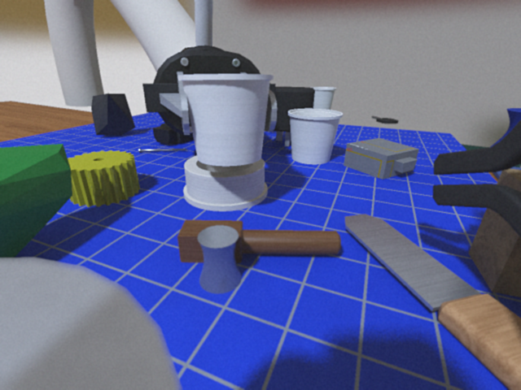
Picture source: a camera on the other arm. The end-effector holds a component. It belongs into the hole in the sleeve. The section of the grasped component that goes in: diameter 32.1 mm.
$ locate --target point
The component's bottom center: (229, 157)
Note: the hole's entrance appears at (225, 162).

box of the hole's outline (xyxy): [196, 153, 253, 172]
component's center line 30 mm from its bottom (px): (227, 95)
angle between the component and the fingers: 86°
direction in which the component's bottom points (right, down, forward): [0.01, 0.93, 0.37]
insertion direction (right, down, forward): [-0.01, 0.90, 0.43]
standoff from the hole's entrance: 10.5 mm
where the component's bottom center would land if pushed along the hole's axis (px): (230, 176)

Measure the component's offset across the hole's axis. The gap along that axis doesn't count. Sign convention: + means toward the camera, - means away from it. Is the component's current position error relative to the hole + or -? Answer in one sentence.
The error is +.

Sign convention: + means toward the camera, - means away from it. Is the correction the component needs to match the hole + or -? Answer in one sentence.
The correction is -.

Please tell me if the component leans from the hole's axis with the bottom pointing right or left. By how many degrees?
0°

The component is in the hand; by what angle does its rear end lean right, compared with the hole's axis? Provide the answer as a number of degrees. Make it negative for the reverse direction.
0

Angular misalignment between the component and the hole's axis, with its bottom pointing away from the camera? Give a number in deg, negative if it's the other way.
-4

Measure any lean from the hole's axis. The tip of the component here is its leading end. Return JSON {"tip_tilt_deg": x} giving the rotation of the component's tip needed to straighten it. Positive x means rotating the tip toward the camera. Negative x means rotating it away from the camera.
{"tip_tilt_deg": -4}
